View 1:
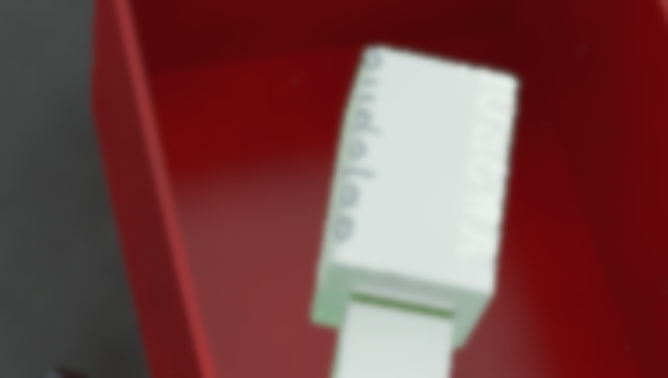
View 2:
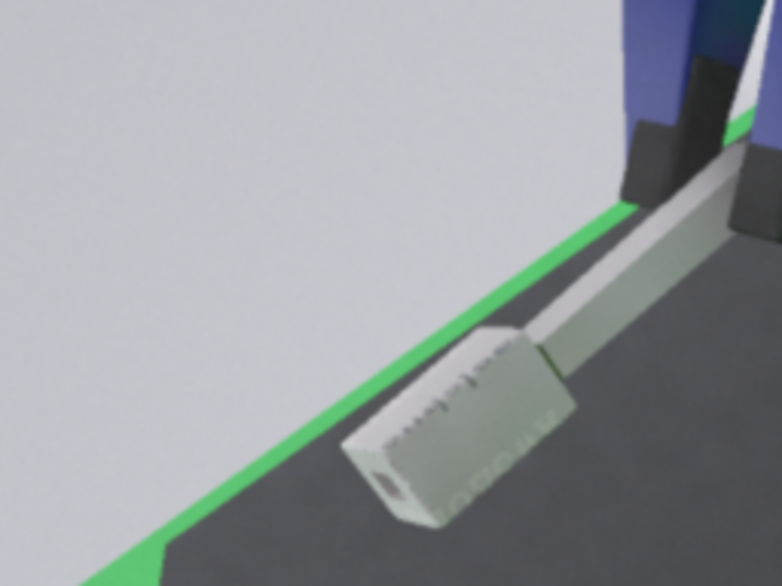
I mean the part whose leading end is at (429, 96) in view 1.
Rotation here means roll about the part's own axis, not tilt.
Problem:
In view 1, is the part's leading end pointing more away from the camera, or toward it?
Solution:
away
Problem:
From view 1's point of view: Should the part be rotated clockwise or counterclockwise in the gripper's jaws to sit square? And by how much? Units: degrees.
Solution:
counterclockwise, 19°
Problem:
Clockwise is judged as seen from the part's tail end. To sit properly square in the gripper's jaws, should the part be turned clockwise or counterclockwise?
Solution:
counterclockwise
